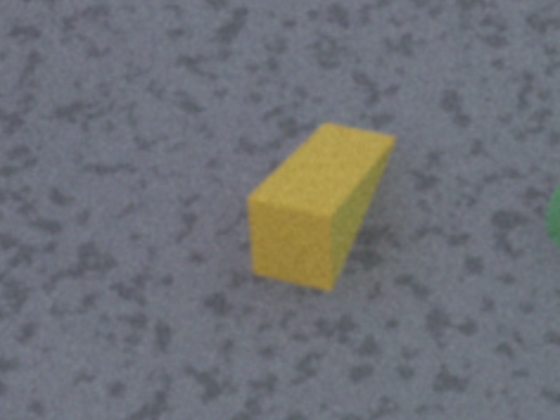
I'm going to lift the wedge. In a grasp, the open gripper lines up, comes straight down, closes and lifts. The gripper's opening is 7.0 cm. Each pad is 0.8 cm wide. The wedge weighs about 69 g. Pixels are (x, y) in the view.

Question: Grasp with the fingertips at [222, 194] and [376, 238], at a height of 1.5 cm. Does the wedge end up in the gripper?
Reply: Yes.
